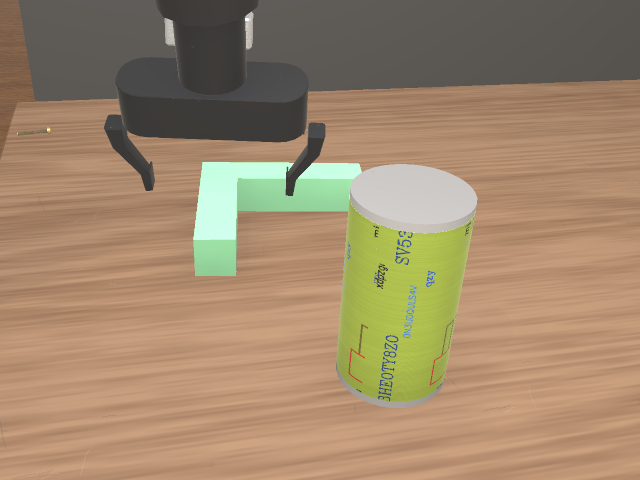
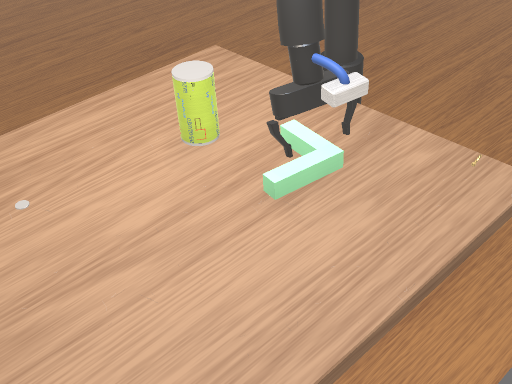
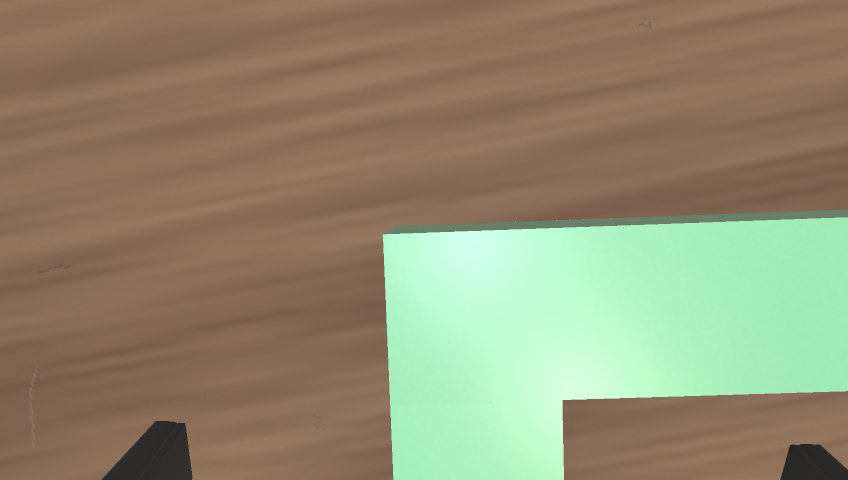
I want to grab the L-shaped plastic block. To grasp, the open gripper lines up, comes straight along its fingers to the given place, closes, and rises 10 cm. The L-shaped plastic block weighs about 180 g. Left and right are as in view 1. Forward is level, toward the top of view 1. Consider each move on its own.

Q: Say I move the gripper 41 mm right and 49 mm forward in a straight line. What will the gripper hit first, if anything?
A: The L-shaped plastic block

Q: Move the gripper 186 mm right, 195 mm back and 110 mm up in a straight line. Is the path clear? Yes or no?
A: No

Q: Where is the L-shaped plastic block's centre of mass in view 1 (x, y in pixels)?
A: [256, 201]

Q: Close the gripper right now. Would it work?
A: Yes

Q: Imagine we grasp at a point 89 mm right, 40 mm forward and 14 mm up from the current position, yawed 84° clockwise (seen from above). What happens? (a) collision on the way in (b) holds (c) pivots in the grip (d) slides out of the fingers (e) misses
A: e

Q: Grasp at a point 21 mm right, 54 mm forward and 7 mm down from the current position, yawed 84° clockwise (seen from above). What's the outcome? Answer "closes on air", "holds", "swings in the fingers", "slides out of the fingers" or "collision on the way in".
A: holds
